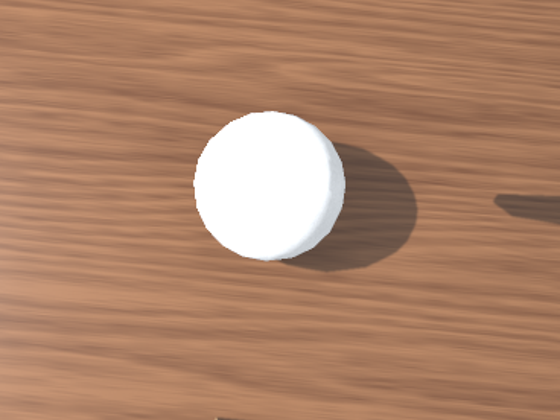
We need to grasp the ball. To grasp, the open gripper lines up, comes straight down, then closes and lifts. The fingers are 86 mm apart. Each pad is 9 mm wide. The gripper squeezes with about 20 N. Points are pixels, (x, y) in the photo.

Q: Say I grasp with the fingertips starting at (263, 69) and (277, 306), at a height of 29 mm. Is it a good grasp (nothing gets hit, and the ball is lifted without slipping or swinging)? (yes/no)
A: yes
